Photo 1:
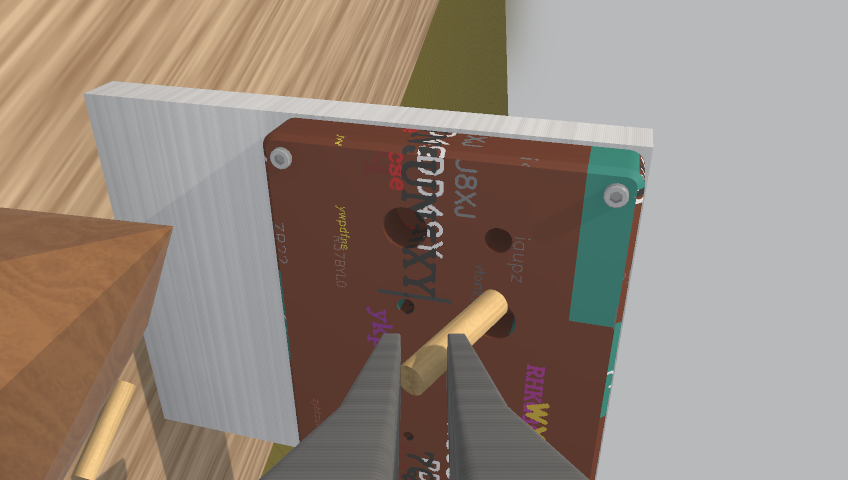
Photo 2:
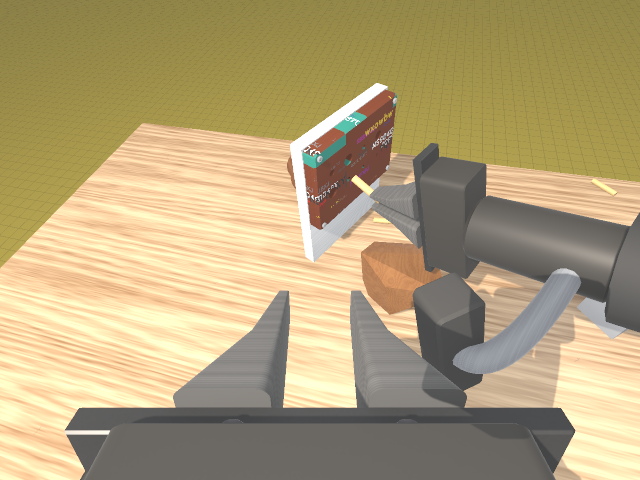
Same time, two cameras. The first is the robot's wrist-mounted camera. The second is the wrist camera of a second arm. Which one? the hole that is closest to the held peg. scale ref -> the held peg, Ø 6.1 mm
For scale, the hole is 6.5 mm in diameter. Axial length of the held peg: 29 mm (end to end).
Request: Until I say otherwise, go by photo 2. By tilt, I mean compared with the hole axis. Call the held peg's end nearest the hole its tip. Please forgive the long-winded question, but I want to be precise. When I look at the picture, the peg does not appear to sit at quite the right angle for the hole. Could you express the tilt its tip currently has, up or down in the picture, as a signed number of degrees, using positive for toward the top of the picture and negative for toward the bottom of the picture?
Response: +13°
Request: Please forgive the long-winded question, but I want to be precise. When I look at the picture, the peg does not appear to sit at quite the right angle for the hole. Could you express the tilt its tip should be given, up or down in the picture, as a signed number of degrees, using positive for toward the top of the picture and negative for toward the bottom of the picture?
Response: -13°
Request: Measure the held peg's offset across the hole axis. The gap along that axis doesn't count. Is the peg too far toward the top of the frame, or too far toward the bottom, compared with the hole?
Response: Too far toward the top
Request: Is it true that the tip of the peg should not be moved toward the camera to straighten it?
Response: Yes
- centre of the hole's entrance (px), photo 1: [498, 240]
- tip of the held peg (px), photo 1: [494, 302]
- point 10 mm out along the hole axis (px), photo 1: [489, 262]
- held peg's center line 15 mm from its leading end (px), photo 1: [453, 340]
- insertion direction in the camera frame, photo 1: [0.27, -0.47, 0.84]
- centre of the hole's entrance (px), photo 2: [332, 173]
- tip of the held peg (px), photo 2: [353, 178]
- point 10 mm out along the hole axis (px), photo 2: [341, 177]
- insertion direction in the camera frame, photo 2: [-0.76, -0.48, 0.45]
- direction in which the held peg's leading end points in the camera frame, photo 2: [-0.74, -0.66, 0.15]
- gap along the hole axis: 20.3 mm
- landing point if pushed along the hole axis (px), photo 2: [334, 168]
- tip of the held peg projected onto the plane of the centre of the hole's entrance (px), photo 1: [510, 254]
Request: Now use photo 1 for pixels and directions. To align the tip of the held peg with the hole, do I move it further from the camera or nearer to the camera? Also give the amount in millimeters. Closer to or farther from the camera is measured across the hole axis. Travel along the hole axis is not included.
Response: 2.3 mm nearer
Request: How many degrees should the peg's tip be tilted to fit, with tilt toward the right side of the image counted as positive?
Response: -20°
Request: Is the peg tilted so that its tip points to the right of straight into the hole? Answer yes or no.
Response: yes
